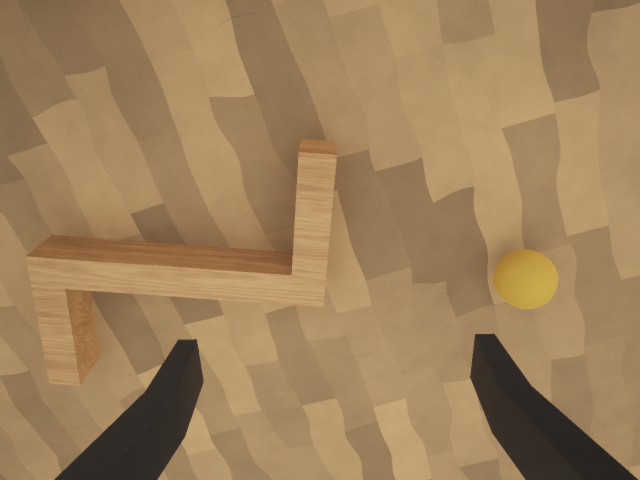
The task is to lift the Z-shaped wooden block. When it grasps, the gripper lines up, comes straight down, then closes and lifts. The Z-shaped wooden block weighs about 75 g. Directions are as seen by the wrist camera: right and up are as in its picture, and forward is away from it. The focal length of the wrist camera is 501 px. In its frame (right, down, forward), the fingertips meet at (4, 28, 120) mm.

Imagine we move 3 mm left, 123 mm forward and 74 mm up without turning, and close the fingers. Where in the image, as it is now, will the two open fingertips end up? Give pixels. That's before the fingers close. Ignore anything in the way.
(254, 146) and (388, 143)

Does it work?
Yes

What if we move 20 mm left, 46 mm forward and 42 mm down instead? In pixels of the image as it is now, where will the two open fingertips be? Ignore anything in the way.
(172, 455) and (368, 453)

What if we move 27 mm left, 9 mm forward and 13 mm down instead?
(106, 402) and (356, 398)
